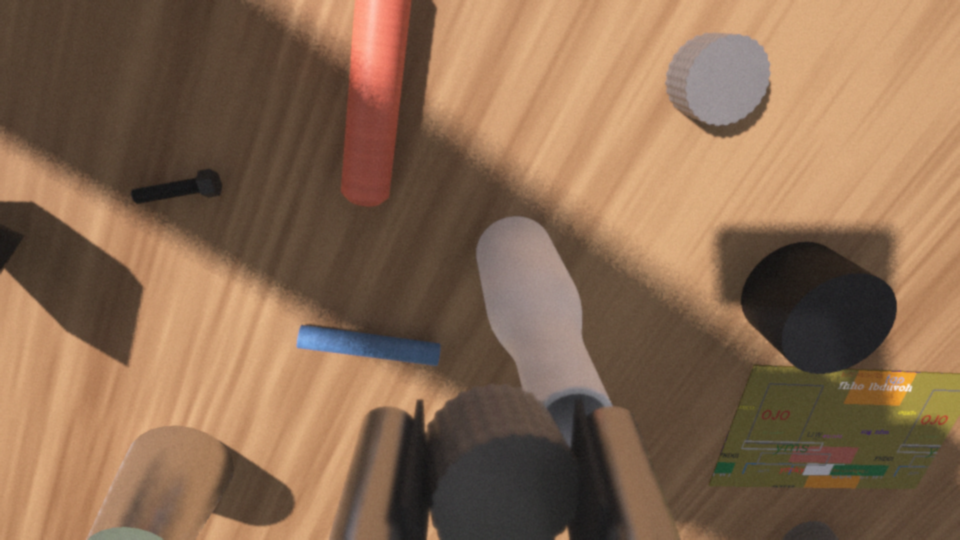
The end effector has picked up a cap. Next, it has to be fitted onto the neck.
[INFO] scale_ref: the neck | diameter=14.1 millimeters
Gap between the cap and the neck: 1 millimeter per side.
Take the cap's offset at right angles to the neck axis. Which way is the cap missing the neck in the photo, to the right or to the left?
It's missing it to the left.
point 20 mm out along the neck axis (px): [608, 520]
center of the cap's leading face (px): [488, 443]
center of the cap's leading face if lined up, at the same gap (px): [585, 454]
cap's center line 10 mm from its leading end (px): [505, 489]
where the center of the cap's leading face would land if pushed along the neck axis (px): [484, 410]

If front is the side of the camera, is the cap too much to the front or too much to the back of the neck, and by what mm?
Too much to the front, 7 mm.

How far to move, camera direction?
7 mm away from the camera.
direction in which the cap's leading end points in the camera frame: [-0.20, -0.32, 0.93]

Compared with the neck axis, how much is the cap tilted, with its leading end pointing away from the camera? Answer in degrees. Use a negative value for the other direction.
5

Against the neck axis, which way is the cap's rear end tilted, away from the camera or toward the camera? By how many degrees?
5 deg toward
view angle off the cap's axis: 38 deg
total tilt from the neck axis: 10 deg
